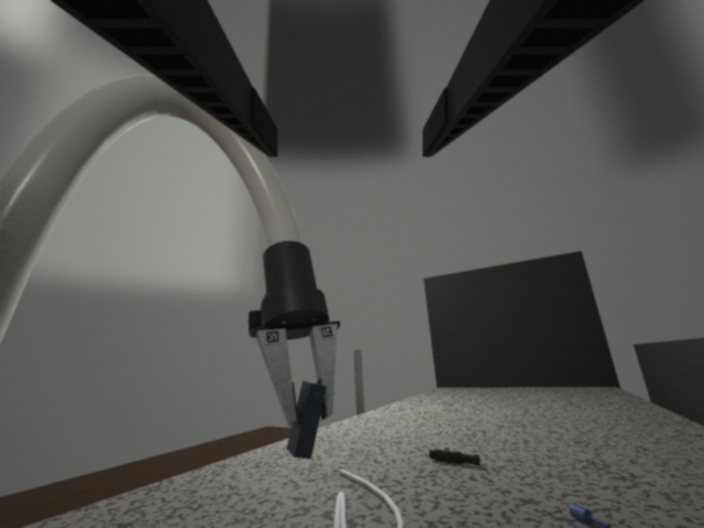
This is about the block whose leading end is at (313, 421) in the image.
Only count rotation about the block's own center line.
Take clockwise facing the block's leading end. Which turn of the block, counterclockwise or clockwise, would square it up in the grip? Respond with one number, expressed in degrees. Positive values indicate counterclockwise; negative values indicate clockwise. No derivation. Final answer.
19

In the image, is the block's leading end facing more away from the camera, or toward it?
Toward

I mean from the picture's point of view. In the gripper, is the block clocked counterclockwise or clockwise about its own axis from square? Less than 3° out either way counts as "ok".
Clockwise
